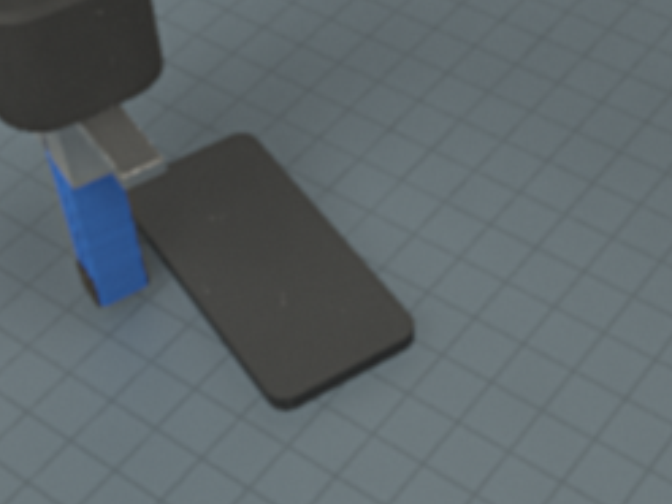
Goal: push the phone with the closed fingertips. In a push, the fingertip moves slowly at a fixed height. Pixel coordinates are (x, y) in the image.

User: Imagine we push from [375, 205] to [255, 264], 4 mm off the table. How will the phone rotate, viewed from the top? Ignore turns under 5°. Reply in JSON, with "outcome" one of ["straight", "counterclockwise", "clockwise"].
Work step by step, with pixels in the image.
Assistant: In the image, it goes mostly left.
The center of mass is at [262, 261].
The push's line passes through the center of mass.
Pushing left, through the center of mass, slides it with almost no turn.
Answer: {"outcome": "straight"}
